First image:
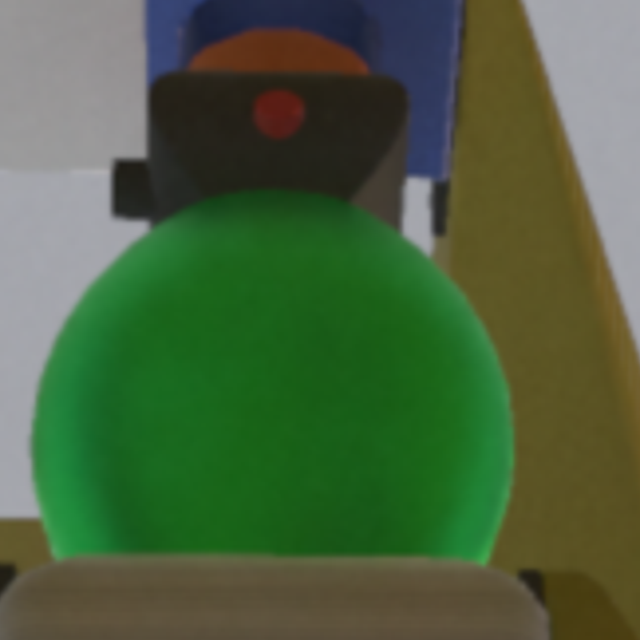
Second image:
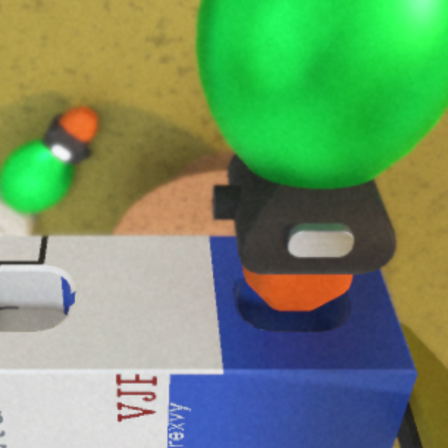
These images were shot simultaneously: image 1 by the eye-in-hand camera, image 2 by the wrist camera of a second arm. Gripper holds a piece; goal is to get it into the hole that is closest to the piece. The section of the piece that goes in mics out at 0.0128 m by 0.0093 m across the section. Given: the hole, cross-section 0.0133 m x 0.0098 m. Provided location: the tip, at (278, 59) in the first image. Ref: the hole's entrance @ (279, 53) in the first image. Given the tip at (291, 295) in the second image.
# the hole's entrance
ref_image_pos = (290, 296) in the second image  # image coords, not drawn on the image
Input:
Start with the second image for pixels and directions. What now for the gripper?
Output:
It's lined up and straight, so push it straight in.
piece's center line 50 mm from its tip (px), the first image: (270, 608)
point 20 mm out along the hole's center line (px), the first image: (276, 229)
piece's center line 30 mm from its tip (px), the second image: (325, 92)
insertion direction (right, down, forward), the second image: [0.00, 0.81, 0.58]
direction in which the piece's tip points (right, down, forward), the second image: [0.00, 0.81, 0.58]
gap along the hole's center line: 0.5 mm
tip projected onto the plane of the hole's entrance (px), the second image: (290, 298)
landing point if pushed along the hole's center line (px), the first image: (278, 55)
